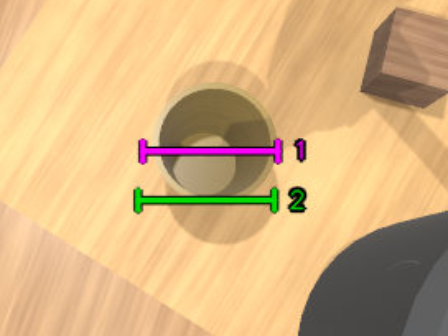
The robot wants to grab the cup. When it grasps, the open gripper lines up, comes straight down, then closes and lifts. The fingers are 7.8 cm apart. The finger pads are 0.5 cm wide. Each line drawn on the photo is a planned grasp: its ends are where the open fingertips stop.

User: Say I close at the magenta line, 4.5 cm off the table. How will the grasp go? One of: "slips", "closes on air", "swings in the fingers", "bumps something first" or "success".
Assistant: success
